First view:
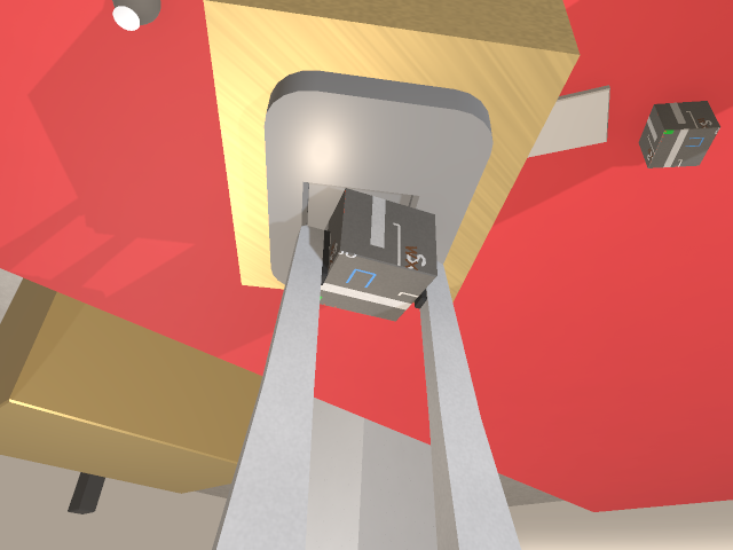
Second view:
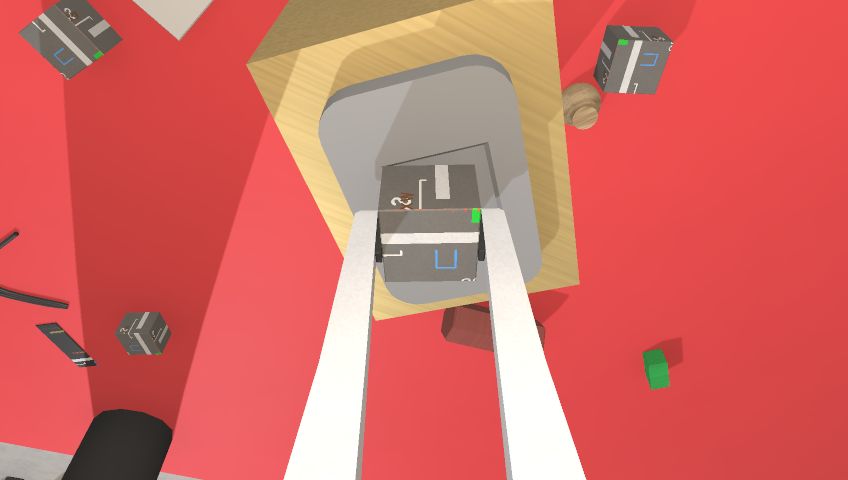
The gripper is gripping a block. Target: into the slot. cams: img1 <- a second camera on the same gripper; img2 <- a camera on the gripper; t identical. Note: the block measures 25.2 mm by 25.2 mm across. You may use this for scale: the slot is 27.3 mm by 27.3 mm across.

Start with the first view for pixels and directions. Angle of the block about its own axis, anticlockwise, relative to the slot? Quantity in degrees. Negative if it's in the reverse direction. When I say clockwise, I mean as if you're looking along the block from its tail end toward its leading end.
-14
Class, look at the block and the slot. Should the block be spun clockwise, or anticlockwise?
anticlockwise
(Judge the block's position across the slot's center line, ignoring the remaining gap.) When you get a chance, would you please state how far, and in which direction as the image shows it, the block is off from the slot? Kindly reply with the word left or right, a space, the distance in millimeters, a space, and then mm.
right 5 mm
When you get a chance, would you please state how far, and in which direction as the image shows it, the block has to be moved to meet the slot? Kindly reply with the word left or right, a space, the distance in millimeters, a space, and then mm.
left 5 mm
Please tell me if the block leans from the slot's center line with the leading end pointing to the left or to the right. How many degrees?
0°
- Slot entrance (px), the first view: [355, 226]
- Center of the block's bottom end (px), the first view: [373, 228]
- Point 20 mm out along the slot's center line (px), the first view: [351, 286]
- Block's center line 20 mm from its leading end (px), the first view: [370, 289]
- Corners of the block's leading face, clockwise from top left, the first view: [345, 186], [435, 213], [396, 263], [317, 242]
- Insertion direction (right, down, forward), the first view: [0.04, -0.83, 0.56]
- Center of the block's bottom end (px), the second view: [429, 201]
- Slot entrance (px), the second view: [446, 197]
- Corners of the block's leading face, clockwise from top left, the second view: [382, 165], [474, 163], [470, 234], [388, 235]
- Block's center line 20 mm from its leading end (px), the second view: [430, 247]
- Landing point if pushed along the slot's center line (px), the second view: [429, 201]
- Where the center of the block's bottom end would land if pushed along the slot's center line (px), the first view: [373, 228]
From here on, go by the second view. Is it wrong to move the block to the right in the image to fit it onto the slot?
No
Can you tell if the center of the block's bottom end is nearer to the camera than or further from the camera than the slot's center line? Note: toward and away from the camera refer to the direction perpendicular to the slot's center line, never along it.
Further
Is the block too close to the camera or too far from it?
Too far
